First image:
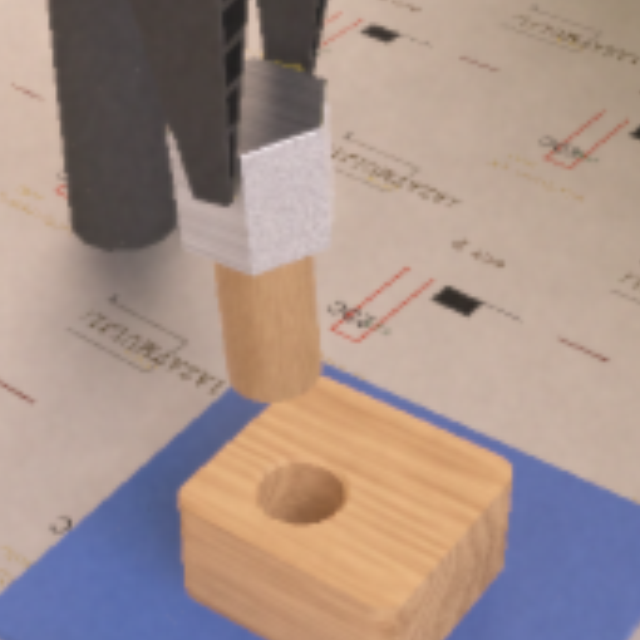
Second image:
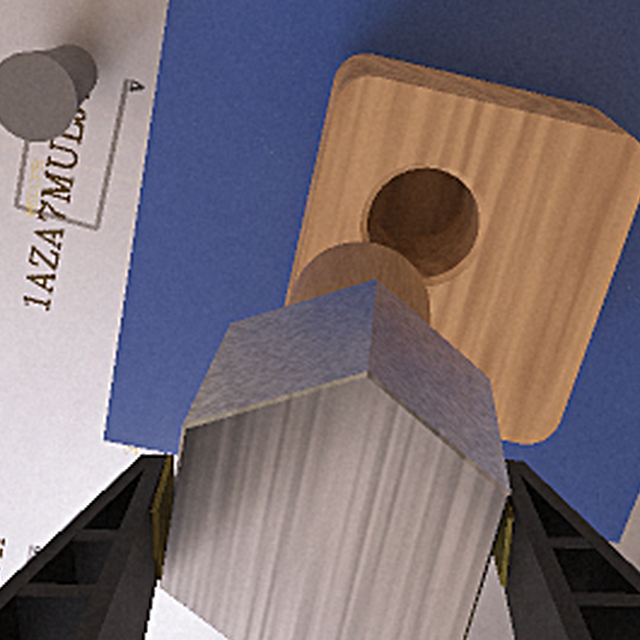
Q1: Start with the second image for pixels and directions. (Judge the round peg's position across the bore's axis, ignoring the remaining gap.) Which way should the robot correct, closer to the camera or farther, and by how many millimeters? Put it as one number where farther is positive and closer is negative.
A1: +4.4 mm

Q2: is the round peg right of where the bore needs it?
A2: no

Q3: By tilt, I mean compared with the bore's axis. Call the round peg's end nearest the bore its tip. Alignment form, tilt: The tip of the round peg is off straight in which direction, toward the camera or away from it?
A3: The tip is off straight by 3° away from the camera.

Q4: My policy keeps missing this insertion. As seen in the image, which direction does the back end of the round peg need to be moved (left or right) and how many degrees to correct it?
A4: Right, 3 degrees
